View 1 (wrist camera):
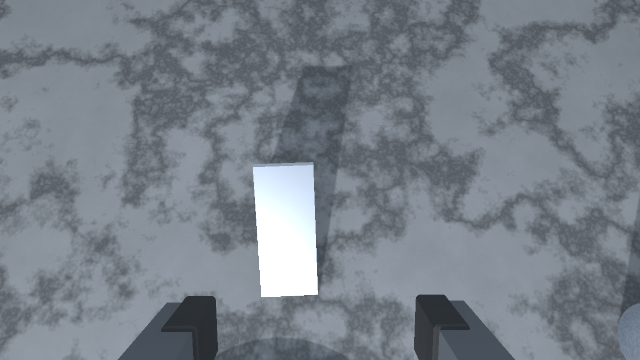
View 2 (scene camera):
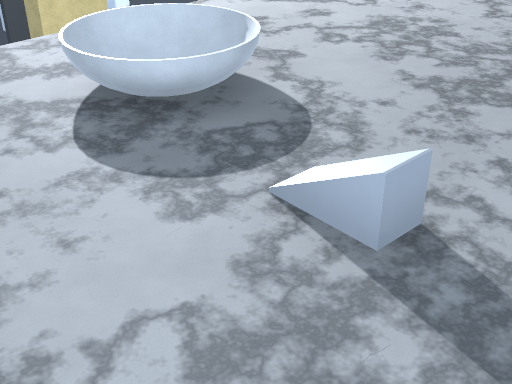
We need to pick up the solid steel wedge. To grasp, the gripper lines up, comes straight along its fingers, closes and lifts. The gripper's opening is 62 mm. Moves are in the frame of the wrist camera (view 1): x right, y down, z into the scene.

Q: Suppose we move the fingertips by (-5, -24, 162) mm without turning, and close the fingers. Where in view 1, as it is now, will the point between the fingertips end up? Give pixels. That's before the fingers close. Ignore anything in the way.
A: (312, 207)

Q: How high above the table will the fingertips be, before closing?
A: -5 mm

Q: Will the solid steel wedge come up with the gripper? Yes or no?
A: No
